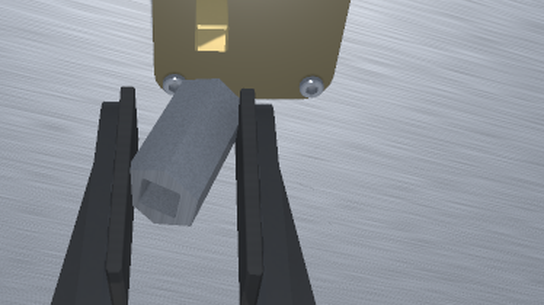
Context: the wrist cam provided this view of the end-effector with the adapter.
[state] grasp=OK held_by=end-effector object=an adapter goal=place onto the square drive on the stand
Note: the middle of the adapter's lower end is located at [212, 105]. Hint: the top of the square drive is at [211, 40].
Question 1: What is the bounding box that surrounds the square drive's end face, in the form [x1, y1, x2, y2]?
[197, 28, 226, 51]
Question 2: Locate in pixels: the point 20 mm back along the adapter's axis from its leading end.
[168, 182]
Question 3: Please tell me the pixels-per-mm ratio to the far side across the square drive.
4.1
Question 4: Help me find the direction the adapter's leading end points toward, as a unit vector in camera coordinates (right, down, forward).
[0.39, -0.70, 0.60]
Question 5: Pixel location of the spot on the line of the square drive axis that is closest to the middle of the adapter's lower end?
[212, 96]
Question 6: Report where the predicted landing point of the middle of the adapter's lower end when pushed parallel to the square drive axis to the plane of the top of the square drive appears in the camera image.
[211, 50]
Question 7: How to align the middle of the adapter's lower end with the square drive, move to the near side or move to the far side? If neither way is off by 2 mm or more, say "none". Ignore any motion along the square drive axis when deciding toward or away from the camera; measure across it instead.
near side
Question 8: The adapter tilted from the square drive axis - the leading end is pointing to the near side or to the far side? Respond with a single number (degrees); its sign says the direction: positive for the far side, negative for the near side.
2
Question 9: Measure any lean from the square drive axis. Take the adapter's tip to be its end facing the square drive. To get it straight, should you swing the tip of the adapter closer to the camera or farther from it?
closer
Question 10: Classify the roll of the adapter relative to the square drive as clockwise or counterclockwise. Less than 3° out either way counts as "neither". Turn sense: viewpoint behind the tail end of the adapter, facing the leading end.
clockwise
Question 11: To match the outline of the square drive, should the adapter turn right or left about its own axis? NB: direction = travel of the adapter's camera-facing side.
left
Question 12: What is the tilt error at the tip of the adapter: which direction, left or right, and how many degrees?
Right, 22°
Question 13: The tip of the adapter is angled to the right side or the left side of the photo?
It is angled to the right side.
